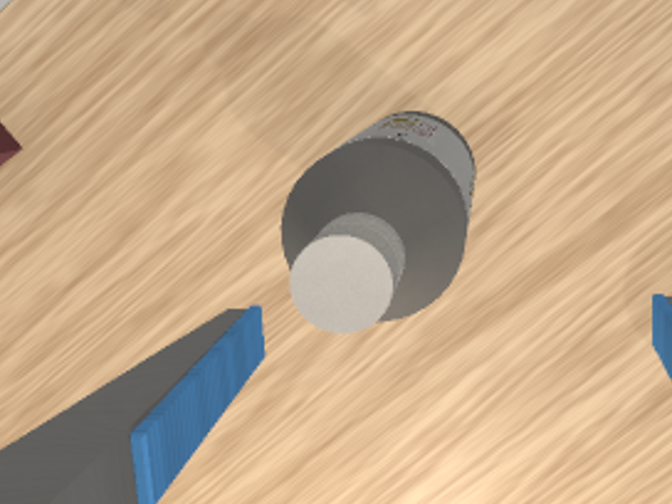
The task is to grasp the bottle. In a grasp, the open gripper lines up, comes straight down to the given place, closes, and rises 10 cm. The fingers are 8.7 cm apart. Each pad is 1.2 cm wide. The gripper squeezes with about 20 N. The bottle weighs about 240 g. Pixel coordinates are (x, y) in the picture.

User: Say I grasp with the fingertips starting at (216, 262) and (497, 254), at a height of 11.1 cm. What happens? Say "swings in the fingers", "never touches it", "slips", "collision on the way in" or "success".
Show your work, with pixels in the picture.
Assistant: Way in: clear.
The fingers overlap it by 2.1 cm from their tips.
Width at the pads: 2.7 cm
Once gripped, the pads press on it head-on.
Weight: about 240 g
Center of mass: (394, 203), 0.1 cm horizontally from the middle of where it's gripped
The pads can hold that.
Answer: success
